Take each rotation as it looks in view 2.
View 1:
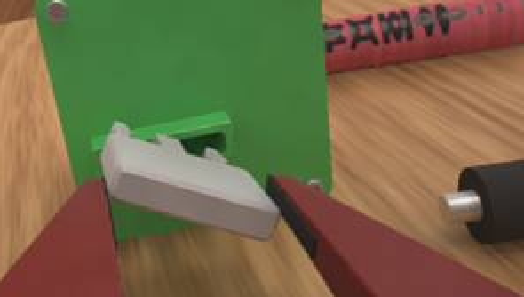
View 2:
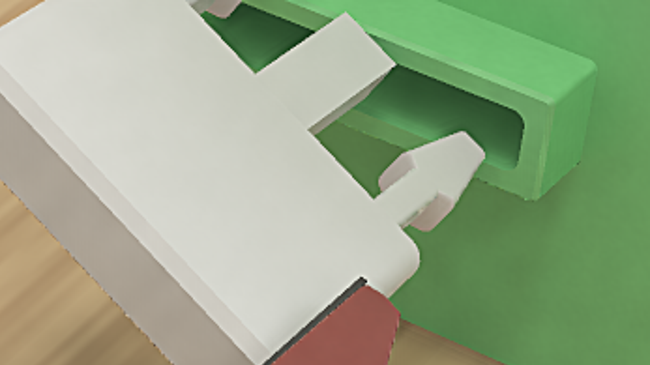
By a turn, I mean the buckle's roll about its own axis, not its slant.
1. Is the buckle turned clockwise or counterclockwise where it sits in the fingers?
clockwise
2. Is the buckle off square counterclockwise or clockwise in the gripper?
clockwise
